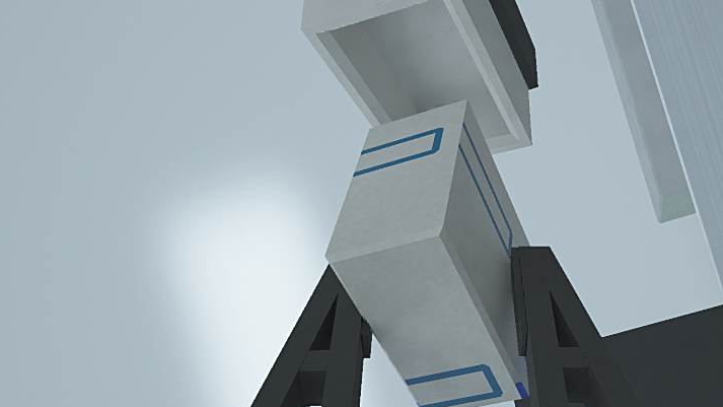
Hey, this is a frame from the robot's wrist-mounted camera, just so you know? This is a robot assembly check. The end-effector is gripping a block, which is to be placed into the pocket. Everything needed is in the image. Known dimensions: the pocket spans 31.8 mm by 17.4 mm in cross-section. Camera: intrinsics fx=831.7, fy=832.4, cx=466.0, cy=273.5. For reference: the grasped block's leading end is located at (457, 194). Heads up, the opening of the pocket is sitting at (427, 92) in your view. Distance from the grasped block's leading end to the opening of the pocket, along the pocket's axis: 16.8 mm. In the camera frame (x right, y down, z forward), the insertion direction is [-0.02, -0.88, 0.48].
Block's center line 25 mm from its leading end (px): (437, 307)
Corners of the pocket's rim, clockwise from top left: (328, 37), (441, 4), (511, 139), (416, 162)
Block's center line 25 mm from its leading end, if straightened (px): (459, 348)
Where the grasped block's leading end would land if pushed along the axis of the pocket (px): (455, 106)
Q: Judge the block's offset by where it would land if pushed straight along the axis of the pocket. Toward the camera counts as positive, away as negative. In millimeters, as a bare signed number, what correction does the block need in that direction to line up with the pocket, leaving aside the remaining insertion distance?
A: 3.3
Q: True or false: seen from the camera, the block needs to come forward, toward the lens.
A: True
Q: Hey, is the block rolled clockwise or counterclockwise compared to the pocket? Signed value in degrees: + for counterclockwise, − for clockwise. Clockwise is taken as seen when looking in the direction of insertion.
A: 2
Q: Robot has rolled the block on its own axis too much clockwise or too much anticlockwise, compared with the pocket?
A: anticlockwise
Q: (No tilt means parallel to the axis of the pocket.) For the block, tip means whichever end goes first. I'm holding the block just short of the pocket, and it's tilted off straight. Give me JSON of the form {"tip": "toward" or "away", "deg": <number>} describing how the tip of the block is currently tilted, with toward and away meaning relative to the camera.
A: {"tip": "away", "deg": 20}
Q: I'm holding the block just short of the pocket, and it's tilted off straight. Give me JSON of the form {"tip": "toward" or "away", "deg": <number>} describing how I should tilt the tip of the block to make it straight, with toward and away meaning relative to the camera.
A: {"tip": "toward", "deg": 20}
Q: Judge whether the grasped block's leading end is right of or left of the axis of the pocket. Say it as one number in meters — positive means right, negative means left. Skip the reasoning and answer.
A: 0.0045
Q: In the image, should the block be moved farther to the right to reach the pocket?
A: No
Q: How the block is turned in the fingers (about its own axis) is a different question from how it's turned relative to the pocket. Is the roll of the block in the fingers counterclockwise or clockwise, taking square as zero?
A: Counterclockwise
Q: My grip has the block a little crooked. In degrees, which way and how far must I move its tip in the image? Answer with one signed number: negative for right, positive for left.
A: 7°
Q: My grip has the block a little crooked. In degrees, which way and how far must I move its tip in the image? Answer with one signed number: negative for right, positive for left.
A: 7°
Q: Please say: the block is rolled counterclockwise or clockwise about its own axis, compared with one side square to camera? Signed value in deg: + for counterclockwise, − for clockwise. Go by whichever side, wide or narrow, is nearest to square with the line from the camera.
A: 30
